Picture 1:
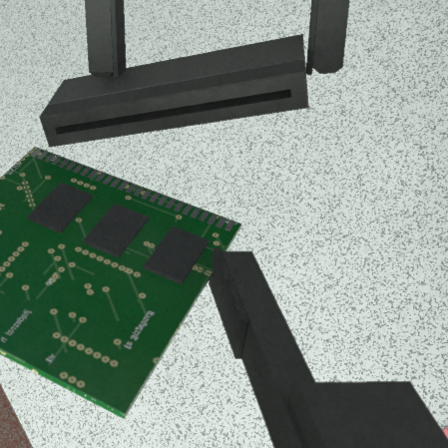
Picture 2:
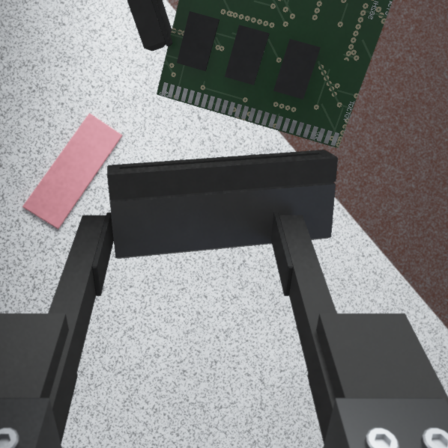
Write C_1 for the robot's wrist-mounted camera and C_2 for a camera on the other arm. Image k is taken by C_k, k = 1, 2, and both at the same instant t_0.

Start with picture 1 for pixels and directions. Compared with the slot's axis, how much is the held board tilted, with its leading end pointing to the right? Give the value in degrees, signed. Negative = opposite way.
15
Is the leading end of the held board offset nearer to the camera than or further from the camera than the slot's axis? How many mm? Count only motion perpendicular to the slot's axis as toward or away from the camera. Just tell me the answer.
further, 16.1 mm
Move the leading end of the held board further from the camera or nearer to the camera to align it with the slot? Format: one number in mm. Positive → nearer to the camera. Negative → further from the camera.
16.1
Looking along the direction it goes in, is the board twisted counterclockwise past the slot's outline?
No.
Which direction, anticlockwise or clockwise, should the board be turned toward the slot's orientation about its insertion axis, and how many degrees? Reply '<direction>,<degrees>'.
anticlockwise,20
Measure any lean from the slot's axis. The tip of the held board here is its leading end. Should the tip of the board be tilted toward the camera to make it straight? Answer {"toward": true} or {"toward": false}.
{"toward": false}
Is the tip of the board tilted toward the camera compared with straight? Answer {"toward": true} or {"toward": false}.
{"toward": true}
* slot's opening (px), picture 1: (165, 113)
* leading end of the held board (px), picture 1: (131, 184)
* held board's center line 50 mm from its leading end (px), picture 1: (10, 327)
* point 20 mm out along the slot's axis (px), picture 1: (151, 155)
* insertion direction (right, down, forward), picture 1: [0.26, -0.59, 0.77]
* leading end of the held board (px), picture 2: (245, 120)
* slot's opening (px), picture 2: (222, 160)
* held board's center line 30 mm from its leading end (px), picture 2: (279, 10)
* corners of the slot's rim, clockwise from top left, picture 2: (121, 166), (317, 152), (320, 154), (121, 168)
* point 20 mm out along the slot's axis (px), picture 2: (222, 82)
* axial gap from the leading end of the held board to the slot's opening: 7.5 mm
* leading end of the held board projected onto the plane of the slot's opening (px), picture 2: (245, 146)
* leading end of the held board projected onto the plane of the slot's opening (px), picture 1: (137, 168)
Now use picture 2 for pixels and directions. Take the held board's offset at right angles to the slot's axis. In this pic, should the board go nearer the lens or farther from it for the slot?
Nearer
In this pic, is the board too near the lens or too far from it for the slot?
Too far
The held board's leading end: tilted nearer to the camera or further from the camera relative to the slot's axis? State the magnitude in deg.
nearer, 5°
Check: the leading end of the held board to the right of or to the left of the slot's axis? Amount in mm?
right, 6.2 mm
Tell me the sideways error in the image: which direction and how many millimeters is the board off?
Right, 6.2 mm
